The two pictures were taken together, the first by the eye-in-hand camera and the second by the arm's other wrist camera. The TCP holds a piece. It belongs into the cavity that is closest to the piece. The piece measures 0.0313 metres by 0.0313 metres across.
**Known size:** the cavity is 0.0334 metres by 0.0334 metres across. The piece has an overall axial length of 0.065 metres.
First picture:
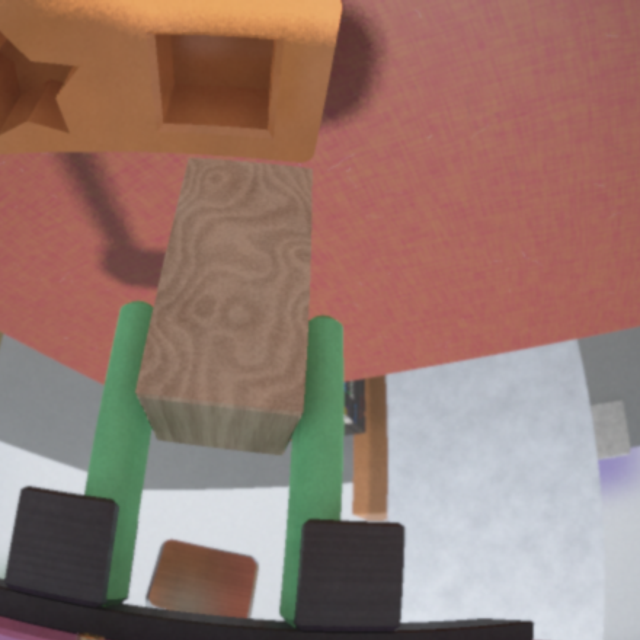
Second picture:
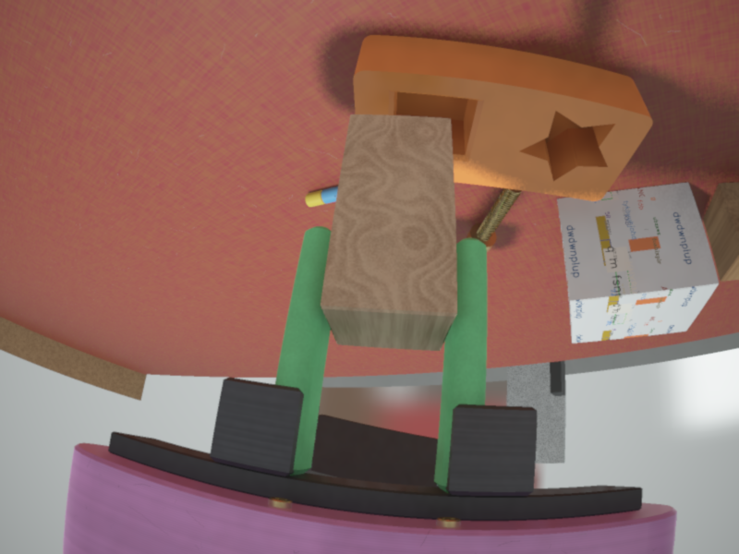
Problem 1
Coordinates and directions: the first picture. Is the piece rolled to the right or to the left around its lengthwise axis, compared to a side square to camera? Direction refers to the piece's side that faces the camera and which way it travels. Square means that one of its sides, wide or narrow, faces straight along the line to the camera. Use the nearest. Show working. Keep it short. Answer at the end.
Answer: Across its tip, its midline runs from [194, 197] to [302, 207]
Square to the camera, that would run from [194, 195] to [302, 209]
So it's rolled about 3° to the left
Answer: left
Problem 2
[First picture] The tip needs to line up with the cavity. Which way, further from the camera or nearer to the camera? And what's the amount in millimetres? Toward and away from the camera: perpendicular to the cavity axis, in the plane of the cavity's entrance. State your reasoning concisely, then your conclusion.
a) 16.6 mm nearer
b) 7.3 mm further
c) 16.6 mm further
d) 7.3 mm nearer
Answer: The first picture: tip at [248, 202], cavity at [214, 86]
The second picture: tip at [399, 148], cavity at [432, 128]
Let g be the gap along the axis, d the offset away from the first picture's camera, and s the offset to the right in the first picture
s ≈ 13.5 mm
In the first picture it looks 29.8 mm out along the axis: 0.56 g + 0.83 d - 0.07 s = 29.8
In the second picture it looks 7.3 mm out along the axis: 0.68 g - 0.72 d - 0.1 s = 7.3
Solving: g = 30.3 mm, d = 16.6 mm
Answer: a
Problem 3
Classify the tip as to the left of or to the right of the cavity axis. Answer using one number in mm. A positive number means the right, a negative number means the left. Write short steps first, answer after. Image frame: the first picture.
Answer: Tip at [248, 202], cavity at [214, 86]
Gap along the axis ≈ 30.3 mm
Pushed straight in, it lands at [253, 134]
Its miss has a component of 44.5 px to the right
Scale that way ≈ 3.31 px/mm
Offset = 44.5 / 3.31 = 13.4 mm
Answer: 13.4
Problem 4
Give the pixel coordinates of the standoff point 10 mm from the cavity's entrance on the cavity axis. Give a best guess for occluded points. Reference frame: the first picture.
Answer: [211, 105]
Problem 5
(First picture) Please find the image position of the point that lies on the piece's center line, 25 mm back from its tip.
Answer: [239, 274]
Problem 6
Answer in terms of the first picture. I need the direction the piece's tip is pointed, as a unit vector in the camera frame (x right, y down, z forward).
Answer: [0.14, -0.90, 0.41]
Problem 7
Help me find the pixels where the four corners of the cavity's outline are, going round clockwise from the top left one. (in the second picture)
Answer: [393, 94], [478, 103], [465, 158], [392, 151]
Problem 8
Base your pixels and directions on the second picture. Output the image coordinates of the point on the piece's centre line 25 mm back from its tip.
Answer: [396, 206]
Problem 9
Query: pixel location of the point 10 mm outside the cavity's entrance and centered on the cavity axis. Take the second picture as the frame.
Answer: [432, 144]
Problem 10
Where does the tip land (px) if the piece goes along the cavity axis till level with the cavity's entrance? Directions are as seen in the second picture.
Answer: [405, 94]
